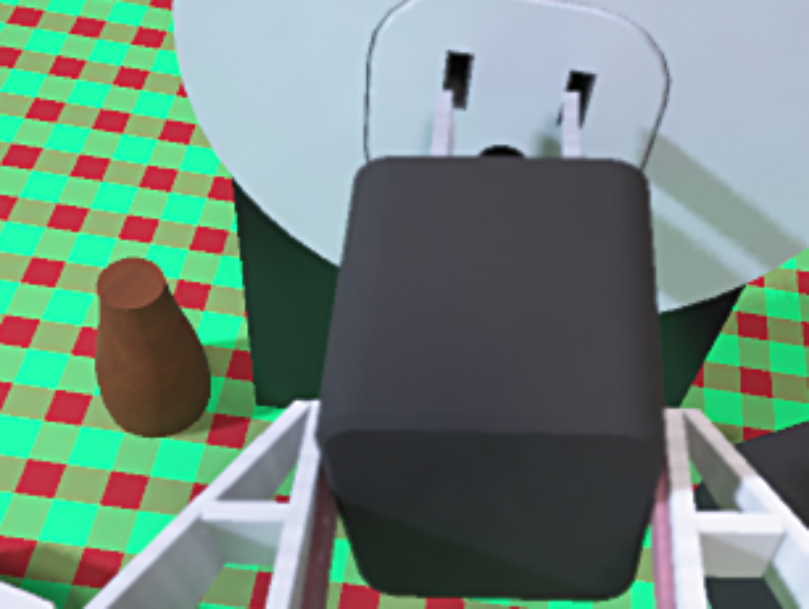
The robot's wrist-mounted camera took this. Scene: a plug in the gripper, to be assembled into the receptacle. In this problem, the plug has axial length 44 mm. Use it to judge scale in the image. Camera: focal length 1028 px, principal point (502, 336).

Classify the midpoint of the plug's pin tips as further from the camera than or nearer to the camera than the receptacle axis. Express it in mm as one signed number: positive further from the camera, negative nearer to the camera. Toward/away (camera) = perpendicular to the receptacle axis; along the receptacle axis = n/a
0.1
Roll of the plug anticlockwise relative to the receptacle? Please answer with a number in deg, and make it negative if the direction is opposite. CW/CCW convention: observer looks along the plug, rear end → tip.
9
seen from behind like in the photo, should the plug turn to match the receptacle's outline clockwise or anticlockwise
clockwise
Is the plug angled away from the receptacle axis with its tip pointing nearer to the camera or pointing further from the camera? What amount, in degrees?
Nearer, 1 degree
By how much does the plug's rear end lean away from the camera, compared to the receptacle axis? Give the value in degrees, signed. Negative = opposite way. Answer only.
1
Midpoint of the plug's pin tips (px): (508, 148)
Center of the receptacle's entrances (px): (509, 126)
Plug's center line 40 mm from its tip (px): (495, 485)
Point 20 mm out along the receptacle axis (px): (495, 268)
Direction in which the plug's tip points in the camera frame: [0.03, -0.82, 0.57]
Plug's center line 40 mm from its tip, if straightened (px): (475, 481)
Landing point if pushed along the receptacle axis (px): (510, 127)
